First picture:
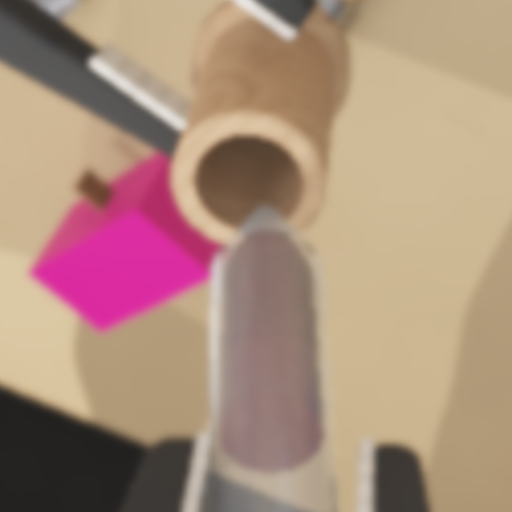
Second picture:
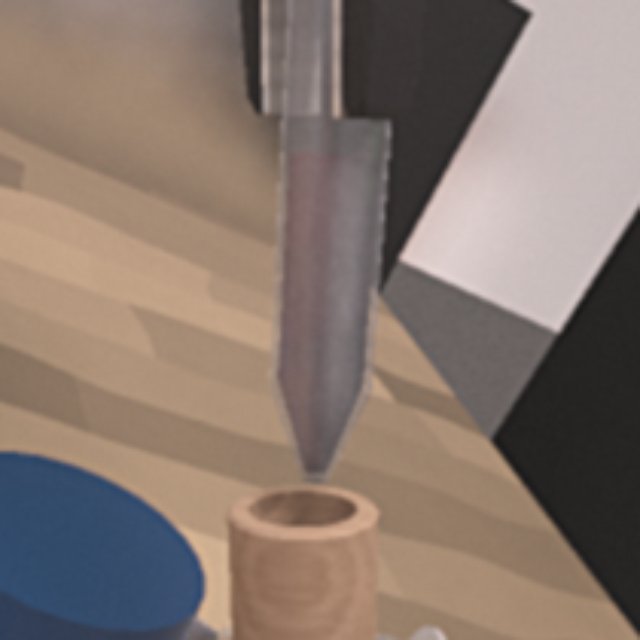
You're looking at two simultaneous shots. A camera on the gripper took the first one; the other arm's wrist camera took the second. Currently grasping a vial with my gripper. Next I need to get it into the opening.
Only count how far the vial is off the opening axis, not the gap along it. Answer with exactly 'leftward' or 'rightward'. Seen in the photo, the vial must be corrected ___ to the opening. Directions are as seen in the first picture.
leftward

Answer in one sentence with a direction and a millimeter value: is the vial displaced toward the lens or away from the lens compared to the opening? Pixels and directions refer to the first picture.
It is displaced 2.0 mm away from the lens.

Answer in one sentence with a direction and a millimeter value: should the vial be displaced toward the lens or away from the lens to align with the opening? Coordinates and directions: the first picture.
It should be displaced 2.0 mm toward the lens.

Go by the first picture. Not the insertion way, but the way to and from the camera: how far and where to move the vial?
2.0 mm closer to the camera

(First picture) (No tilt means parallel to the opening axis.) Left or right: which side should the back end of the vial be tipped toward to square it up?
Left

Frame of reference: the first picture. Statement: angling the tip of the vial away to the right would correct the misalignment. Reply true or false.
true

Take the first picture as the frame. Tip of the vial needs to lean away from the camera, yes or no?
Yes

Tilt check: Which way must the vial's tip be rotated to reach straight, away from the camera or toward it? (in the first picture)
The tip must be rotated 6° away from the camera.

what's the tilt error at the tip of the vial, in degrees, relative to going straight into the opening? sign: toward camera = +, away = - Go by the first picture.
+6°
